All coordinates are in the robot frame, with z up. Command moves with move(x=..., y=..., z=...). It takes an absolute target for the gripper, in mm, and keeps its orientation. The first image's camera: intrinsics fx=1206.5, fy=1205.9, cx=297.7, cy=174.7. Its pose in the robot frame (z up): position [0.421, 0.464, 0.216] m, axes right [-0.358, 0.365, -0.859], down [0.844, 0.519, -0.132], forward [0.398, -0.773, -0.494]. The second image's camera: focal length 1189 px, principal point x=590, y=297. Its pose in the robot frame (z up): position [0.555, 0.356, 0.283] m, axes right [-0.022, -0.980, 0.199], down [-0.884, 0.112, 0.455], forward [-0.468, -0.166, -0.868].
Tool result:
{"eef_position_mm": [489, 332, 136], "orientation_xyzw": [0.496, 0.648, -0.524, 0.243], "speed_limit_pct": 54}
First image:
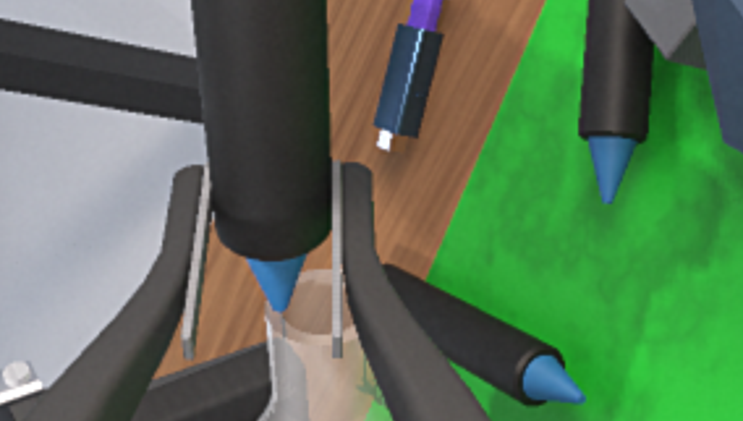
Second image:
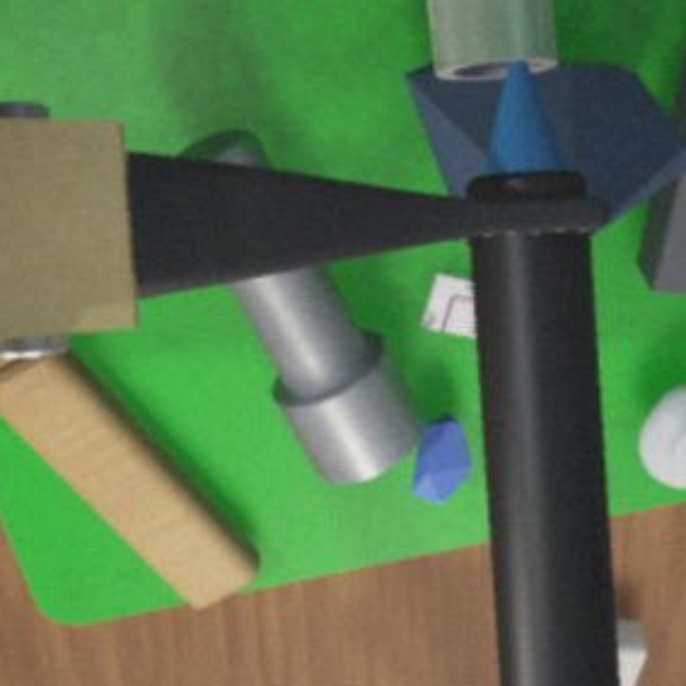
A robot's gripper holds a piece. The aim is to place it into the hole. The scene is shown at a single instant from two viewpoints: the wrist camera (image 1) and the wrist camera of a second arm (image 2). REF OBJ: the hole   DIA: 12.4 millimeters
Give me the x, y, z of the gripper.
[489, 332, 136]

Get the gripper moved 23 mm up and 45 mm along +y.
move(x=489, y=377, z=159)
